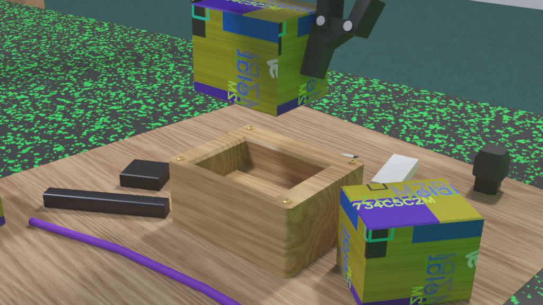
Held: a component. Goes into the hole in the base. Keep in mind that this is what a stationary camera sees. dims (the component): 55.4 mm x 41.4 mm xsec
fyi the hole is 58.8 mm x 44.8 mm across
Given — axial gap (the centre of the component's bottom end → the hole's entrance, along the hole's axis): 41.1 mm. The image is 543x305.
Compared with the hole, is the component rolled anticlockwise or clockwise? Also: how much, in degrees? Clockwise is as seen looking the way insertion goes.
0 degrees
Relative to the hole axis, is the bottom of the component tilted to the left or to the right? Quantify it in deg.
0 degrees
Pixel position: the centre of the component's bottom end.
(260, 93)
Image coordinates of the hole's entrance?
(259, 163)
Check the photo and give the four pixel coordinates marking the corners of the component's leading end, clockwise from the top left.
(196, 91), (246, 74), (324, 96), (276, 117)
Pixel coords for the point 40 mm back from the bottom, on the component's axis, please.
(261, 17)
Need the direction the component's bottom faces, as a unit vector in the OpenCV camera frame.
[-0.02, 0.91, 0.42]
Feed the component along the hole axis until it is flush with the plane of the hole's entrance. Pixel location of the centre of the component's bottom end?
(259, 164)
